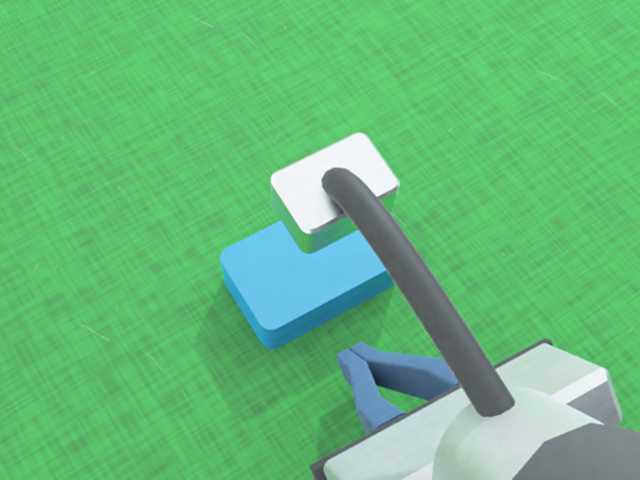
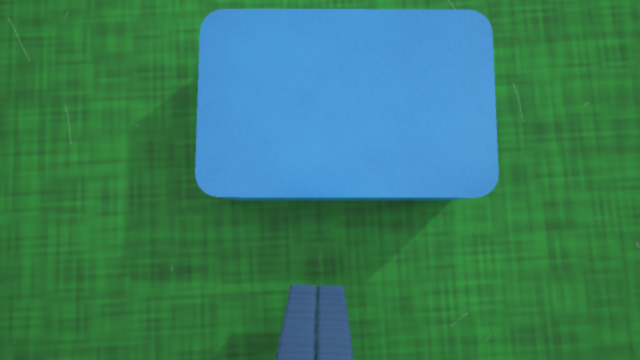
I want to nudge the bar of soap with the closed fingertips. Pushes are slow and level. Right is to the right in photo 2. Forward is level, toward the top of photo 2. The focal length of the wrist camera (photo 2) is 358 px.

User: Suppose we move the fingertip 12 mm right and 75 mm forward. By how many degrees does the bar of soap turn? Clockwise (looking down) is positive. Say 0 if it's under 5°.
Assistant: 0

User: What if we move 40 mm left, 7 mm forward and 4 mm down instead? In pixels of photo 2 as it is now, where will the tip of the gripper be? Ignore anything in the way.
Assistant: [193, 276]

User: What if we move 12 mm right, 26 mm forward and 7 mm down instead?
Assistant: [351, 218]

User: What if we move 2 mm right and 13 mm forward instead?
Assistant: [324, 258]
